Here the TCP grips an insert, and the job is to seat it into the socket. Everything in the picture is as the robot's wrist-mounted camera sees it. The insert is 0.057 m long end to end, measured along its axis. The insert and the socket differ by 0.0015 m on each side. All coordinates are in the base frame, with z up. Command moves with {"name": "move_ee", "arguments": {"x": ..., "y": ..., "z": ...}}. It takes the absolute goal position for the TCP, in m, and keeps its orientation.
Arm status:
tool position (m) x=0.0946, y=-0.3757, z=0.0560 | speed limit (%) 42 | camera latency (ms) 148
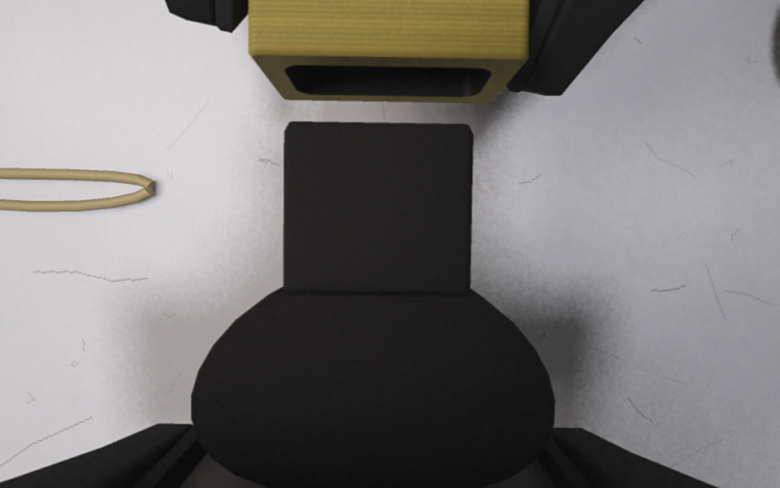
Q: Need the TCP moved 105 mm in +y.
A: {"name": "move_ee", "arguments": {"x": 0.0946, "y": -0.2707, "z": 0.0560}}
